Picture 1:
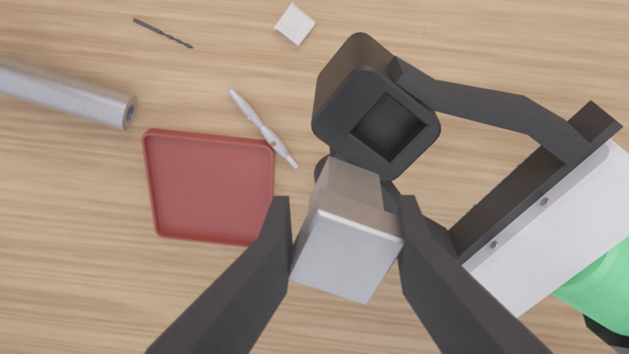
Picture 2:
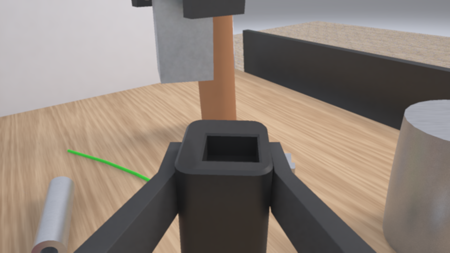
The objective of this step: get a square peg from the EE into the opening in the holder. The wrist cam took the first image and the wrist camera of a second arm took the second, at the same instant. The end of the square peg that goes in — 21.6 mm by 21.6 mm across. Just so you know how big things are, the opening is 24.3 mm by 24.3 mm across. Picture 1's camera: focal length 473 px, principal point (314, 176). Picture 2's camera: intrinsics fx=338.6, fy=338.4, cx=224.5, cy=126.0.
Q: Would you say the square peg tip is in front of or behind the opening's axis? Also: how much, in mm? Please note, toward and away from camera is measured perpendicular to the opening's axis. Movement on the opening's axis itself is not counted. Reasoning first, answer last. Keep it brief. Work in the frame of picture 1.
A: Picture 1: tip at (343, 186), opening at (388, 130)
Picture 2: tip at (184, 74), opening at (231, 146)
Let g be the gap along the axis, d the offset away from picture 1's camera, and s the offset to the right in picture 1
s ≈ -21.3 mm
In picture 1 it looks 18.4 mm out along the axis: 0.43 g + 0.9 d + 0.1 s = 18.4
In picture 2 it looks 31.2 mm out along the axis: 0.88 g - 0.34 d - 0.34 s = 31.2
Solving: g = 30.4 mm, d = 8.3 mm
=> 8.3 mm behind
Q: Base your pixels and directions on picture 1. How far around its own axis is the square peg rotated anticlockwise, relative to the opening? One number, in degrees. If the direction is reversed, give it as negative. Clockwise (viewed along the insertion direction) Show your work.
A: Across its tip, its midline runs from (318, 177) to (367, 195)
Matched to the opening, that would run from (322, 172) to (363, 200)
So it's rolled about 16° anticlockwise
=> 16
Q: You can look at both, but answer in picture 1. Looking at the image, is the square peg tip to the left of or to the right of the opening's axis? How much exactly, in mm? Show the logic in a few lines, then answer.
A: Tip at (343, 186), opening at (388, 130)
Gap along the axis ≈ 30.5 mm
Pushed straight in, it lands at (343, 152)
Its miss has a component of 47.1 px to the left
Scale that way ≈ 2.21 px/mm
Offset = 47.1 / 2.21 = 21.3 mm
=> 21.3 mm left
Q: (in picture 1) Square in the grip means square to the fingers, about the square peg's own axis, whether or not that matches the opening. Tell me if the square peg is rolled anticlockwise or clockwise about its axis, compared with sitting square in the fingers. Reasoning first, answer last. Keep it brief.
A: Across its tip, its midline runs from (318, 177) to (367, 195)
Square in the fingers, that would run from (316, 186) to (370, 186)
So it's rolled about 24° clockwise
=> clockwise
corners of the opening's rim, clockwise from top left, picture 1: (386, 94), (427, 126), (390, 163), (350, 134)
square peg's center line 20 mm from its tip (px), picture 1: (343, 214)
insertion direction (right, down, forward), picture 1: [0.05, -0.50, 0.86]
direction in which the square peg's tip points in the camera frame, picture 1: [0.05, -0.50, 0.86]
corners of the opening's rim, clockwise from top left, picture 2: (206, 133), (257, 134), (259, 161), (201, 159)
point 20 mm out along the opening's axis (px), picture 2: (231, 105)
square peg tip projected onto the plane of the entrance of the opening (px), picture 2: (187, 136)
